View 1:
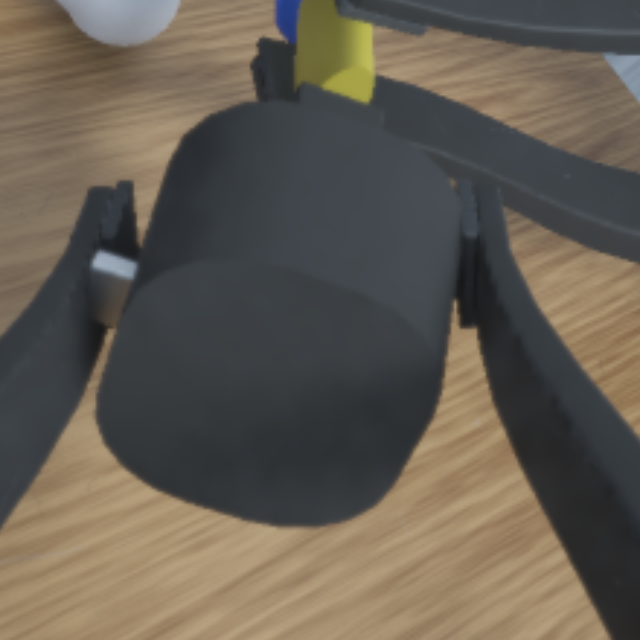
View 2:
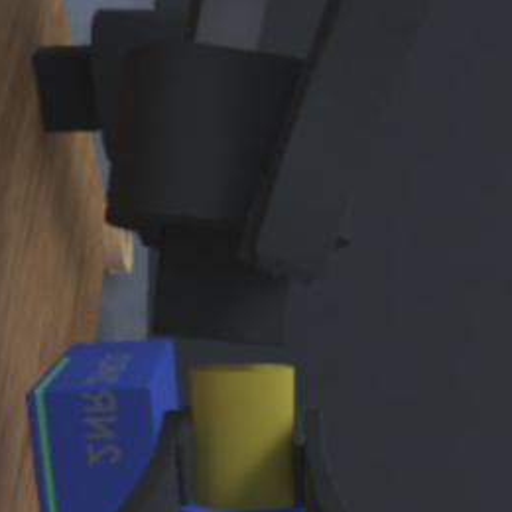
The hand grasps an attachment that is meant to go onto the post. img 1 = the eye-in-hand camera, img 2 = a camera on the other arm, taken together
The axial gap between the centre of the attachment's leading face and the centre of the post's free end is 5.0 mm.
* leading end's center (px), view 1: (317, 158)
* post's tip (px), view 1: (332, 112)
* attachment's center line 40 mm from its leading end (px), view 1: (270, 369)
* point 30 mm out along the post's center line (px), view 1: (329, 285)
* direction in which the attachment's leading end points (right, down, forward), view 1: [0.11, -0.62, 0.77]
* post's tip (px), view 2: (241, 367)
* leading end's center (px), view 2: (217, 340)
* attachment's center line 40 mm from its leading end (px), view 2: (236, 112)
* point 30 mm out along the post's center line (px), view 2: (239, 195)
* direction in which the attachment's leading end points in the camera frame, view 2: [-0.09, 0.99, 0.06]
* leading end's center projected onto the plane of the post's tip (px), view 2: (217, 368)
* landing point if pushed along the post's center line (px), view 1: (317, 132)
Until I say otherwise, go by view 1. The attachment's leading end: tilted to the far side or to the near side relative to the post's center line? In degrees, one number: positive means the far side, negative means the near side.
9
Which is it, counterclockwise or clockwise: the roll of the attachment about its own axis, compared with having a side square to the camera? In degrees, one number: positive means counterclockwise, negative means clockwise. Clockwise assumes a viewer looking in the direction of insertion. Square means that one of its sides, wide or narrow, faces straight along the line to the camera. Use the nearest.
-8
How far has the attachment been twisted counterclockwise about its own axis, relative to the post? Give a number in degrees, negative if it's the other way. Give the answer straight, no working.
10
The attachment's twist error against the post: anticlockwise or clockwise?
The twist error is anticlockwise.
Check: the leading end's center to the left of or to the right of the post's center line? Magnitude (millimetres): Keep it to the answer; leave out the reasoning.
left, 2 mm
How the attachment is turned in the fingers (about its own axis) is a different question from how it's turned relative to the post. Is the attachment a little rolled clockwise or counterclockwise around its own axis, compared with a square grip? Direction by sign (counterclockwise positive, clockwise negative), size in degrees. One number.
-20
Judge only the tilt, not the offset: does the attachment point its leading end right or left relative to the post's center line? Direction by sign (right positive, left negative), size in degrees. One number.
6
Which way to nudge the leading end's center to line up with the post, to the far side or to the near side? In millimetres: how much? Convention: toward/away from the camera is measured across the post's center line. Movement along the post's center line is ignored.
near side, 4 mm
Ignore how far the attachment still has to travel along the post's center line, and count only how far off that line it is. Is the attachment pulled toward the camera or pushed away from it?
pushed
